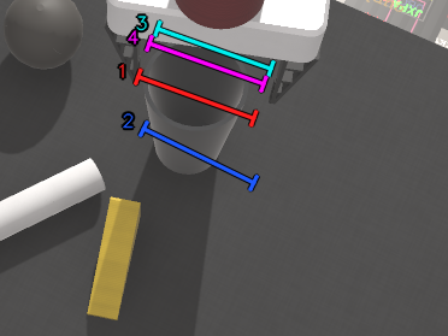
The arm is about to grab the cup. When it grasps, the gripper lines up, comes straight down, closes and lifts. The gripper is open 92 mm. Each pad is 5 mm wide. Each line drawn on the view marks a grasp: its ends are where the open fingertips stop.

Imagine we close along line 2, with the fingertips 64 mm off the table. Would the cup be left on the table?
Yes
